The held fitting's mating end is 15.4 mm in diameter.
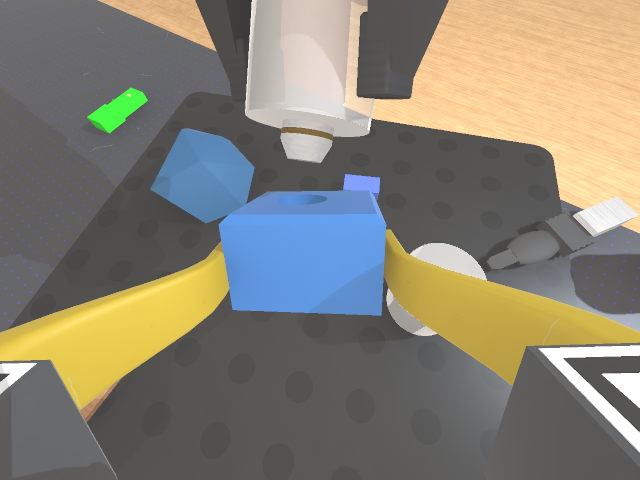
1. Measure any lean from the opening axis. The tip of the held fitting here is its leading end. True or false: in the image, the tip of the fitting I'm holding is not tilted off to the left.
False
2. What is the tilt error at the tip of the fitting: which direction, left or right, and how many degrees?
Left, 10°
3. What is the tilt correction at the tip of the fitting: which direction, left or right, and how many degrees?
Right, 10°
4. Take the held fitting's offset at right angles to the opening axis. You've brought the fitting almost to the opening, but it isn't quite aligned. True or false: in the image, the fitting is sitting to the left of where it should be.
False
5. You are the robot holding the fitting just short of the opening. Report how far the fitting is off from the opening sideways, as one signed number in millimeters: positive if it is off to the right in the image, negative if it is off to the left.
+1.3 mm
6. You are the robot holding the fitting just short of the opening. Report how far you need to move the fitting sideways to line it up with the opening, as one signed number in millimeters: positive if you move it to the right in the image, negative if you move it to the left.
-1.3 mm
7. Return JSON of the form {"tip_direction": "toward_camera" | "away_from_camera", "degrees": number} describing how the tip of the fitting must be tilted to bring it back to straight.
{"tip_direction": "away_from_camera", "degrees": 5}
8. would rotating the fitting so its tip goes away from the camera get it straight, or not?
yes
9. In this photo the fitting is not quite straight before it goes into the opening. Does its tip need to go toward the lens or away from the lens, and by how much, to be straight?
Away from the lens, 5°
